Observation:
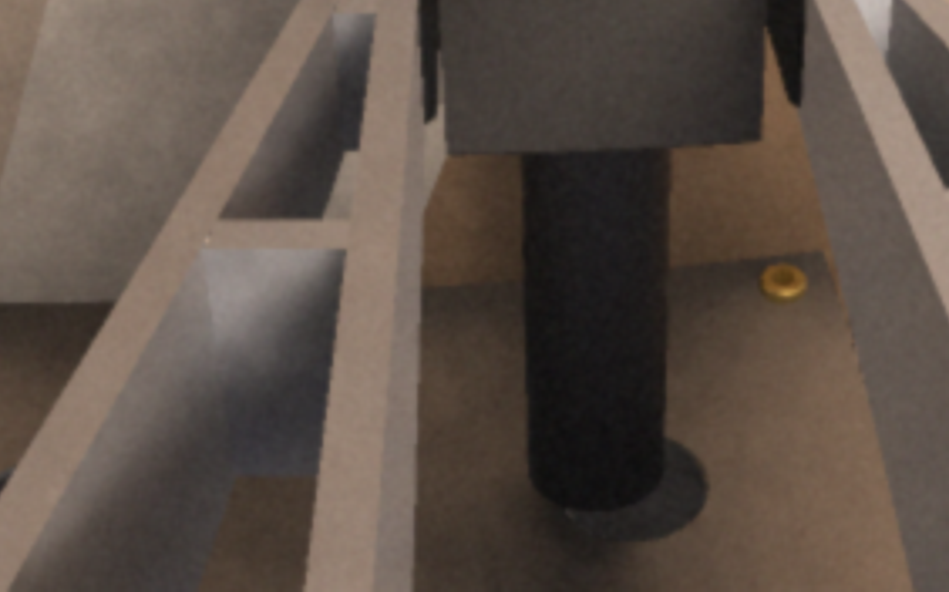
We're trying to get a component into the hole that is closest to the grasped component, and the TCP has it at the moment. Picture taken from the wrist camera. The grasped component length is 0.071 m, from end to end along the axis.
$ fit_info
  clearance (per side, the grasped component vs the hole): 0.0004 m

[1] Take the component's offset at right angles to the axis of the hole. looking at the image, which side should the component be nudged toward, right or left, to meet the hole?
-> right
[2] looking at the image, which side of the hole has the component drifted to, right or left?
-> left
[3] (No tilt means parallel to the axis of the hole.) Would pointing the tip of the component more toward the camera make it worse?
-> Yes
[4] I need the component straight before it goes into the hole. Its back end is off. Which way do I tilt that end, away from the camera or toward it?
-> Toward the camera.
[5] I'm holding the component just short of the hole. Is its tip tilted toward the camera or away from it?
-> Toward the camera.
